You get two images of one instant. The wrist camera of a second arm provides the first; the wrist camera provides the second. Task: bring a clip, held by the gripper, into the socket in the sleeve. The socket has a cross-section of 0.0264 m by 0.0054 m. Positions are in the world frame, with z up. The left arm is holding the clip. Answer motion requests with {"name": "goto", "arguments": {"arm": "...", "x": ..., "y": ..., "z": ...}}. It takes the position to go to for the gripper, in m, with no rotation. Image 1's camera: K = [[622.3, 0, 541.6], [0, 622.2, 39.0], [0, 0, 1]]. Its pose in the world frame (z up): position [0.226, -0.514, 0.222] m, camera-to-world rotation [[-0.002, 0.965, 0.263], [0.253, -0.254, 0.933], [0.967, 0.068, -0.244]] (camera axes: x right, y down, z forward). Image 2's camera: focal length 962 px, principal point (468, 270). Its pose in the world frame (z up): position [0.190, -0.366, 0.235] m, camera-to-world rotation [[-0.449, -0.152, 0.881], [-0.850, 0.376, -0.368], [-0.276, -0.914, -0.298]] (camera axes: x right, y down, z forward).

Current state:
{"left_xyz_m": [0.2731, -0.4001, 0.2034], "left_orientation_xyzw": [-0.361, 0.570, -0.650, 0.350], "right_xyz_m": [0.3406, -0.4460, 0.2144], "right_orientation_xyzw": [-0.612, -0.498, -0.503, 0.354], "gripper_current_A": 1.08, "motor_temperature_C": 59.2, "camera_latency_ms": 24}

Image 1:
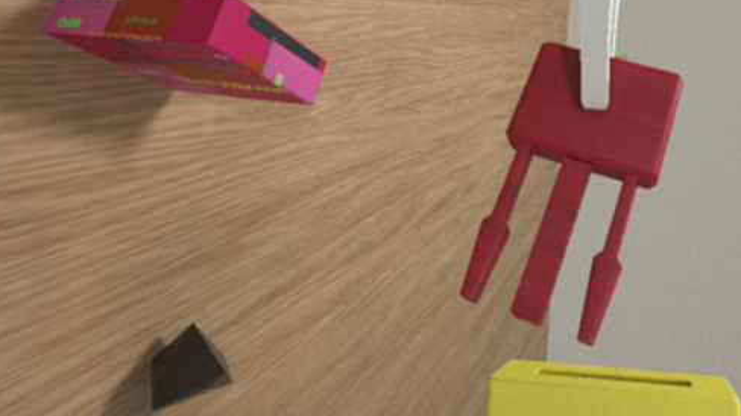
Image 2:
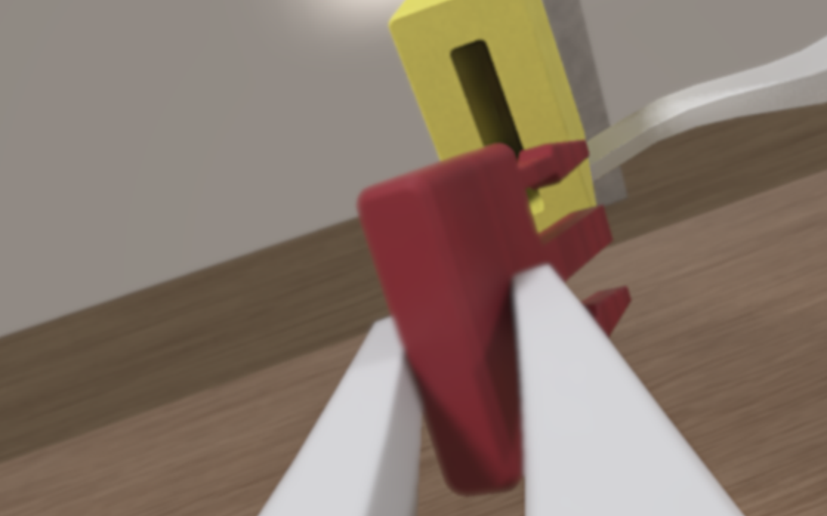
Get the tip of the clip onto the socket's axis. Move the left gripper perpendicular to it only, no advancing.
{"name": "goto", "arguments": {"arm": "left", "x": 0.2774, "y": -0.3912, "z": 0.2168}}
